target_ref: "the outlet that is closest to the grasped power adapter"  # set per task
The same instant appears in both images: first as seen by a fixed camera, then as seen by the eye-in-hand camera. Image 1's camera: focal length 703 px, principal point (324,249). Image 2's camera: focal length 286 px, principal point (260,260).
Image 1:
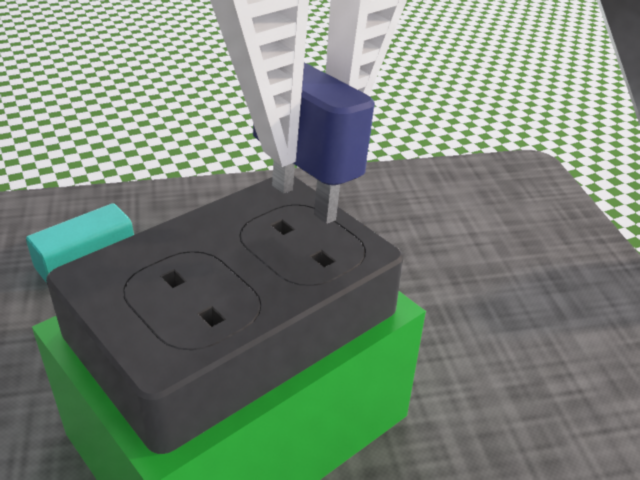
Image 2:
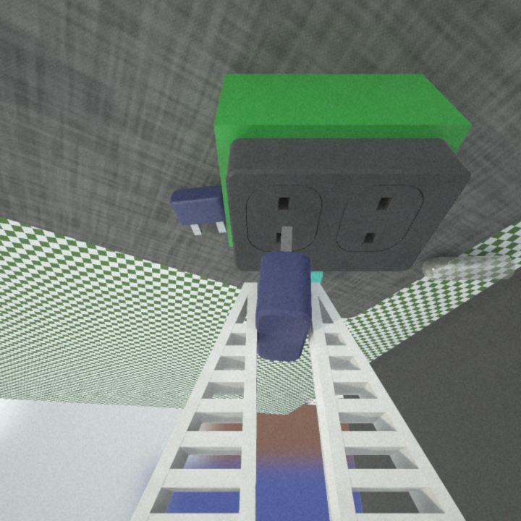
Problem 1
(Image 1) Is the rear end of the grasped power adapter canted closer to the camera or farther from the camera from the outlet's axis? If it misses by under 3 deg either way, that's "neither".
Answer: farther
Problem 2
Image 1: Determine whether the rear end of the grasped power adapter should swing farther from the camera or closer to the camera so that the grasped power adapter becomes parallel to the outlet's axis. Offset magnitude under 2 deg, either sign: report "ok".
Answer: closer
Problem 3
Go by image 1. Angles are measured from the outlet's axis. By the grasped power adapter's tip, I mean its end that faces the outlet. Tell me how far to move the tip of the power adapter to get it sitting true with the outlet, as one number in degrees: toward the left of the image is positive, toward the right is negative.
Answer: -3°
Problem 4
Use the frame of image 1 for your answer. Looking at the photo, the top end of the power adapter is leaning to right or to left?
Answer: right
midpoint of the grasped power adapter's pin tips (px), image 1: (302,203)
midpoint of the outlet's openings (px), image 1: (302,242)
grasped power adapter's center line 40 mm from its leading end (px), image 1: (312,88)
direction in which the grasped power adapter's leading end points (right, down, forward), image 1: [-0.09, 0.82, 0.57]
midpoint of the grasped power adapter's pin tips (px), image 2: (284,248)
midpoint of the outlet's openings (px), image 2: (282,222)
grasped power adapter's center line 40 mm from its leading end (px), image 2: (280,335)
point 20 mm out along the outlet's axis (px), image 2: (285,254)
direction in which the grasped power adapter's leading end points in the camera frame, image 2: [0.09, -0.79, 0.61]
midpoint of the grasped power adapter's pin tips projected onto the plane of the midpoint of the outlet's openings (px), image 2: (283,222)
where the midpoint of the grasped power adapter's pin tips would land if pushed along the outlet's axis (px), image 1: (301,242)
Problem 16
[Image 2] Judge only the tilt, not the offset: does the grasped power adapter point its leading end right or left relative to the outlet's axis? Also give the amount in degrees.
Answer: right, 5 deg
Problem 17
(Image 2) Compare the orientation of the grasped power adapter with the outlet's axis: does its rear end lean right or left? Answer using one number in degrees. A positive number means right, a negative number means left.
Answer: -5
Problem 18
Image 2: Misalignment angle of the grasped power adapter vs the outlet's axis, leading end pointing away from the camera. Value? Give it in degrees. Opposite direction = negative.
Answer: -1
